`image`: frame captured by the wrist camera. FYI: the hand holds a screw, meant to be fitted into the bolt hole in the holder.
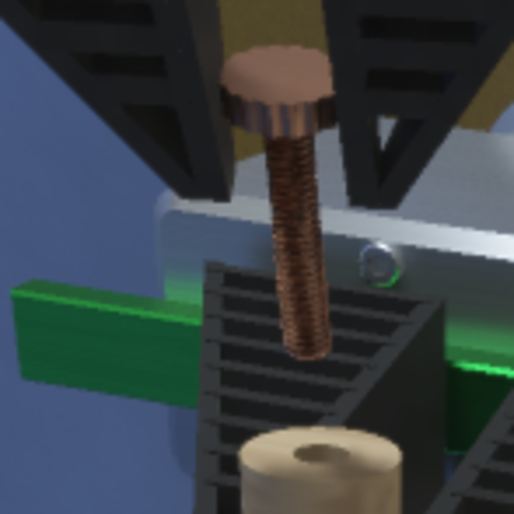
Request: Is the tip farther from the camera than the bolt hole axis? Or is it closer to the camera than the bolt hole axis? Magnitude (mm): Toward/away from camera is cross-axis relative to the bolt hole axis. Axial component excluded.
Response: closer, 1 mm
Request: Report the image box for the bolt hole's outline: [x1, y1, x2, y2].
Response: [292, 444, 349, 463]
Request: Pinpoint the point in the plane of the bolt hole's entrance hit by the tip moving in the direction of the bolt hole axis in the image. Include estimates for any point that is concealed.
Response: (310, 456)
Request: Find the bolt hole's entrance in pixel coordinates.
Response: (321, 453)
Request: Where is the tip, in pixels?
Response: (307, 348)
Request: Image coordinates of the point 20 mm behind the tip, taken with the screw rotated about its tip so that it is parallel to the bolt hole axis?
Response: (301, 103)
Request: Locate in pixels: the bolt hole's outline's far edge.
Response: (320, 444)
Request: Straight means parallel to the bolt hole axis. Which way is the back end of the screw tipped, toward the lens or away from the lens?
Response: Toward the lens
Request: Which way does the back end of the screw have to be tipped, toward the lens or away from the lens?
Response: Away from the lens
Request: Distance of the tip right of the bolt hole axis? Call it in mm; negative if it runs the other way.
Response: -1
